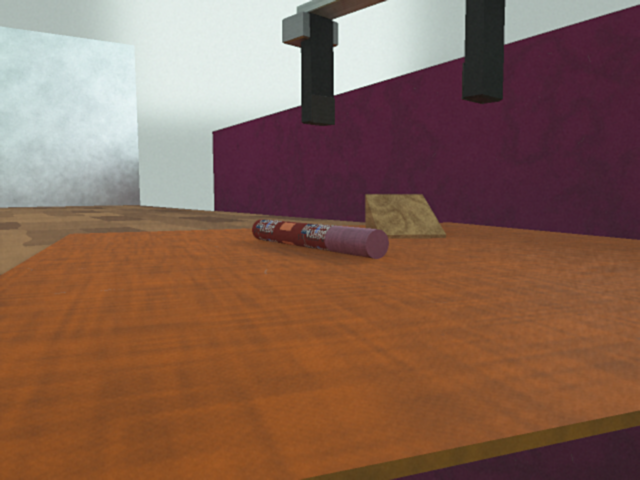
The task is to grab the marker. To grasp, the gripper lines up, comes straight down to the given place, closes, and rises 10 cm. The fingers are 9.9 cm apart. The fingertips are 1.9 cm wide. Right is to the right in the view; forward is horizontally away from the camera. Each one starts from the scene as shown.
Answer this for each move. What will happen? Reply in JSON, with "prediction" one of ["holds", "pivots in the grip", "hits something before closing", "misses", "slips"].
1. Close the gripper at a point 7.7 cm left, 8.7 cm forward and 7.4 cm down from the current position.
{"prediction": "hits something before closing"}
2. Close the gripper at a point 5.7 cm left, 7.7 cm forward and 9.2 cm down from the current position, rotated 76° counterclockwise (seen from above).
{"prediction": "hits something before closing"}
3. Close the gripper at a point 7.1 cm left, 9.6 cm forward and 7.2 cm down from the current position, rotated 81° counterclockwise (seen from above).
{"prediction": "holds"}
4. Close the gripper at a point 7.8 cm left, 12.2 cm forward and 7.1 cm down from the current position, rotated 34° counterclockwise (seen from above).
{"prediction": "slips"}
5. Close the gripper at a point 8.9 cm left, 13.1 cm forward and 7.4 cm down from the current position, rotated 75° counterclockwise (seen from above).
{"prediction": "misses"}
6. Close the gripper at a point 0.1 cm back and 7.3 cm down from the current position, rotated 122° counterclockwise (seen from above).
{"prediction": "slips"}
